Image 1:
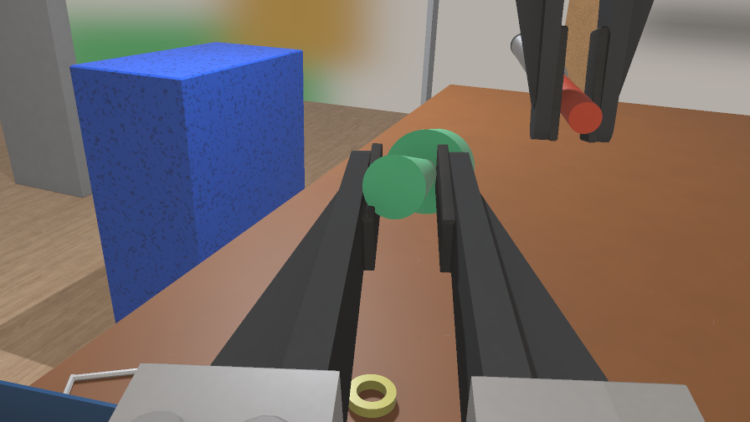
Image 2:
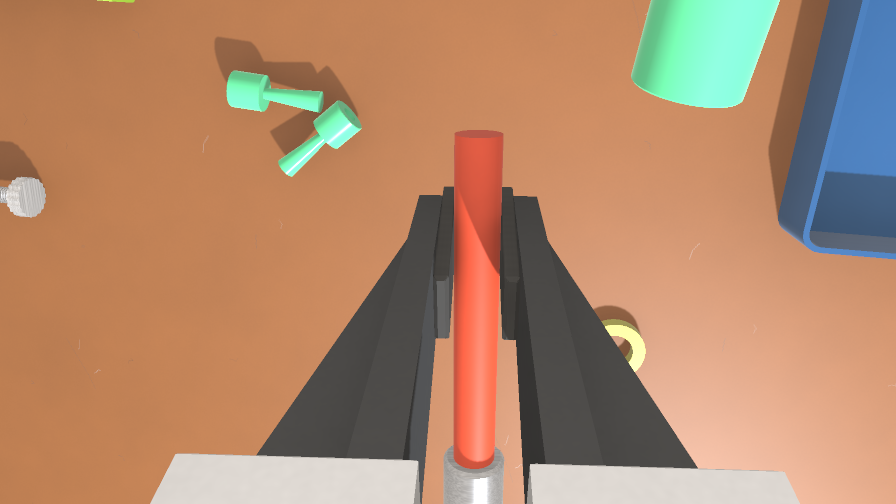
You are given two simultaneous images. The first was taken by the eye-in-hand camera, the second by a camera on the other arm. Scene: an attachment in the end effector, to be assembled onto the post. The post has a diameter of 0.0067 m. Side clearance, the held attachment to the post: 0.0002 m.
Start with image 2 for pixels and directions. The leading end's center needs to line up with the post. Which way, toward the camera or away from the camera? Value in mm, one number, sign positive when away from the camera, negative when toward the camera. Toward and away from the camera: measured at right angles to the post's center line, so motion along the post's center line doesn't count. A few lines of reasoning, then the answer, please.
Image 2: leading end at (685, 87), post at (478, 133)
Image 1: leading end at (437, 166), post at (585, 118)
Let g be the gap along the axis, d the offset away from image 2's camera, and s the offset to the right in image 2
s ≈ 28.0 mm
In image 2 it looks 6.8 mm out along the axis: 0.99 g + 0.16 d - 0.03 s = 6.8
In image 1 it looks -28.6 mm across the axis (right is positive): -0.81 d - 0.59 s = -28.6
Solving: g = 5.3 mm, d = 14.9 mm
=> -14.9
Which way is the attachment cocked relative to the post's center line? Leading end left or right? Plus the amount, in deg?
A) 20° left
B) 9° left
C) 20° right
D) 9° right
B
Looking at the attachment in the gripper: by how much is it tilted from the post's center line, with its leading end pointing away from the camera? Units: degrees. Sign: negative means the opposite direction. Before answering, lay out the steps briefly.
If it were straight, the attachment would be seen about 85° from end-on
It's seen about 74° from end-on
Its rear end leans 85 - 74 = 11° toward the camera, so its leading end points away from the camera
=> 11
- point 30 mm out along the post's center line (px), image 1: (622, 161)
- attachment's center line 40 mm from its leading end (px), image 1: (393, 187)
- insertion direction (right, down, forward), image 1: [0.15, -0.38, 0.91]
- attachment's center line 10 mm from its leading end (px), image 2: (707, 17)
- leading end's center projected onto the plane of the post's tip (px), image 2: (681, 123)
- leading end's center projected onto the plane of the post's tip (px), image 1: (438, 159)
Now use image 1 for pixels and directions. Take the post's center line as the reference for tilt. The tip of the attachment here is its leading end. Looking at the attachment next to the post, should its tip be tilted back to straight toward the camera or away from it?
Its tip should be tilted back toward the camera.
